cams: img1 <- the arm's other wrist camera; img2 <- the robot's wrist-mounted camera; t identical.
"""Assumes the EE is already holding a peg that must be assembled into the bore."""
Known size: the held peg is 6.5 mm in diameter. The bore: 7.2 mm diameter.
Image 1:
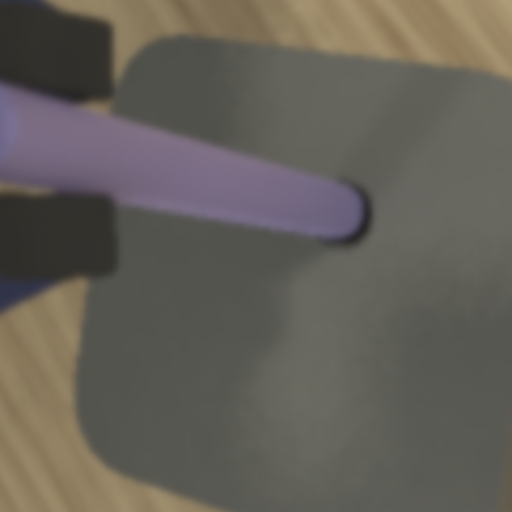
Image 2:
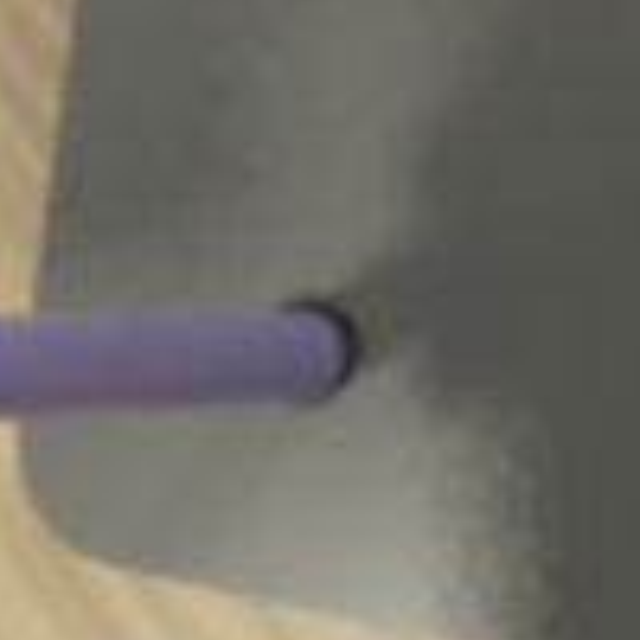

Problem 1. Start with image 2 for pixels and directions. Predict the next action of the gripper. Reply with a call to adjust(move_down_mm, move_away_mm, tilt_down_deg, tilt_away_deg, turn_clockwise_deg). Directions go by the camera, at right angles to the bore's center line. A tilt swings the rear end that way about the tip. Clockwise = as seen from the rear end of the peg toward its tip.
adjust(-0.5, 0.4, -6, -10, 0)
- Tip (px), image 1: (336, 210)
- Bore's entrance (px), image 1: (342, 215)
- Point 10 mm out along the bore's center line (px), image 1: (296, 215)
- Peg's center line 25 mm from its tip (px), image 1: (249, 190)
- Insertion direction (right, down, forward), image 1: [0.48, 0.02, 0.88]
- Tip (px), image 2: (306, 356)
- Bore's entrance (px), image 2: (307, 350)
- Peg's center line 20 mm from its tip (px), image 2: (128, 363)
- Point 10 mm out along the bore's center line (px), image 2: (246, 341)
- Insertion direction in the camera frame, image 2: [0.48, 0.02, 0.88]
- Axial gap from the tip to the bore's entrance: 0.8 mm
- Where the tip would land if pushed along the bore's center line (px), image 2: (311, 357)
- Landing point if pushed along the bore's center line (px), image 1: (340, 210)
